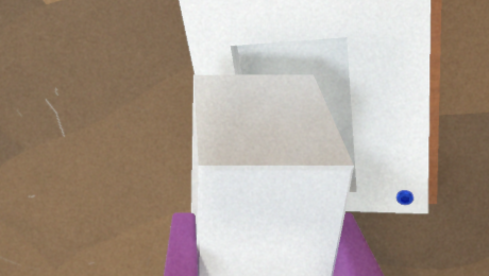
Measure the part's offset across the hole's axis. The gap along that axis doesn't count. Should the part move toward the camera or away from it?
toward
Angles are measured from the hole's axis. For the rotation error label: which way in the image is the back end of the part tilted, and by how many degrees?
Right, 16.7°
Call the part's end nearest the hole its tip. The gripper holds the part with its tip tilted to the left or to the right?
The tip is tilted to the left.
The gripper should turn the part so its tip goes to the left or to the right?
So the tip goes to the right.
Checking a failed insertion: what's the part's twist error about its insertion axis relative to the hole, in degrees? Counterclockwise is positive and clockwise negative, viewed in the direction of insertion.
-12.0°
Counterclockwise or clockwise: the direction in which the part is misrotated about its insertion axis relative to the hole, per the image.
clockwise
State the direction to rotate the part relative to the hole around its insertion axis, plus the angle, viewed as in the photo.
counterclockwise, 12.0°
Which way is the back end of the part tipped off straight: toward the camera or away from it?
The back end is tipped toward the camera.
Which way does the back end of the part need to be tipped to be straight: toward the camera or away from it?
The back end needs to be tipped away from the camera.
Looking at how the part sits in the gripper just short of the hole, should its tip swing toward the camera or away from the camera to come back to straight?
Its tip should swing 6.1° toward the camera.
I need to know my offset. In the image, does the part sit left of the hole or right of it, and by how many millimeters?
Left of it, 8.8 mm
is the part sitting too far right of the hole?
no
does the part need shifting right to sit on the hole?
yes
